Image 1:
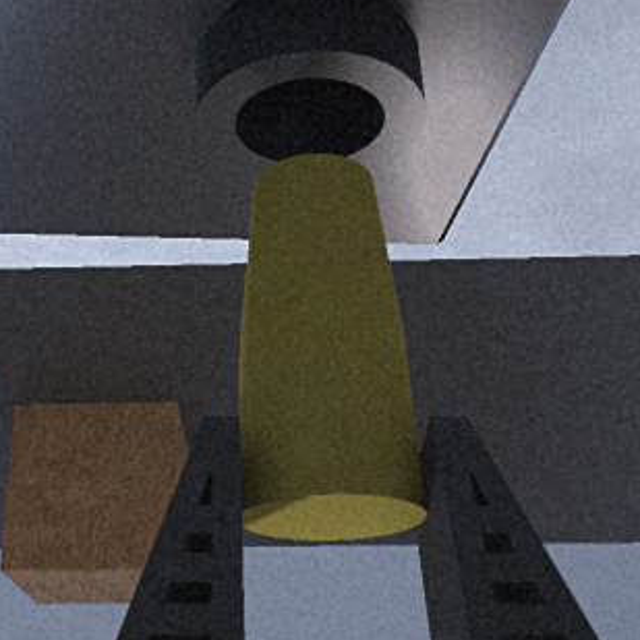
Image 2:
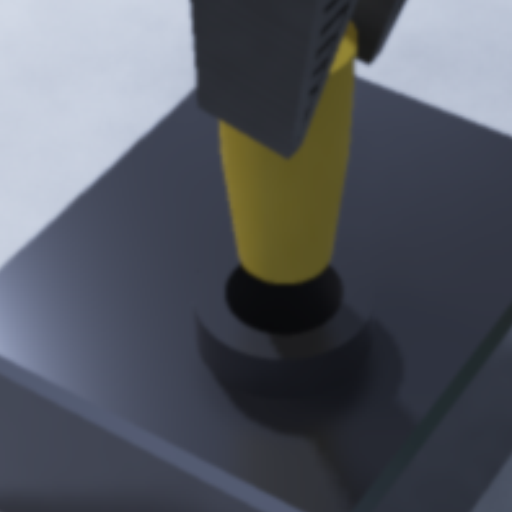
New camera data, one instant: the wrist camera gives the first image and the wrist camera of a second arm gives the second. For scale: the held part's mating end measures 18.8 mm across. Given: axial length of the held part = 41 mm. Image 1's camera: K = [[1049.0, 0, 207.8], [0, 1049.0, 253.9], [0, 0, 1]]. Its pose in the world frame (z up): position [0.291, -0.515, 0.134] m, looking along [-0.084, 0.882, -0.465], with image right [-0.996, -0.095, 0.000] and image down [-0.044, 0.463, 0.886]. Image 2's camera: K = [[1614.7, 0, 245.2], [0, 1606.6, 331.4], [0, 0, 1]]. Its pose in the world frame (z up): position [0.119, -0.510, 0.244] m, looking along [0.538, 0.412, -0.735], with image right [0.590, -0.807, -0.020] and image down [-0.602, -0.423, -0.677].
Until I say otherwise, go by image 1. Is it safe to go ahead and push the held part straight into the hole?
Yes. It's lined up and straight, so push it straight in.

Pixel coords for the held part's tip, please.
(313, 186)

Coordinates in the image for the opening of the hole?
(309, 123)

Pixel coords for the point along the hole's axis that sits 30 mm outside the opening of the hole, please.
(321, 339)

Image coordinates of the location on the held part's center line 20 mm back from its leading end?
(321, 334)

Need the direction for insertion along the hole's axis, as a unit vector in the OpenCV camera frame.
[0.00, -0.89, 0.46]

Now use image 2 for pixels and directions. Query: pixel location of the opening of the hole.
(284, 291)

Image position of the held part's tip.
(285, 249)

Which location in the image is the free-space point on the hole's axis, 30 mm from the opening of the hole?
(283, 151)

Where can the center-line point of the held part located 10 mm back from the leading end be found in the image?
(285, 203)

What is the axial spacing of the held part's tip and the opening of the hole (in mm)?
9.6

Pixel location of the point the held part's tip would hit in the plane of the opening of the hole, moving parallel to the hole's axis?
(285, 292)

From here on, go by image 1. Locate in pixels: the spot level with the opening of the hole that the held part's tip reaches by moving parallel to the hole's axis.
(309, 122)
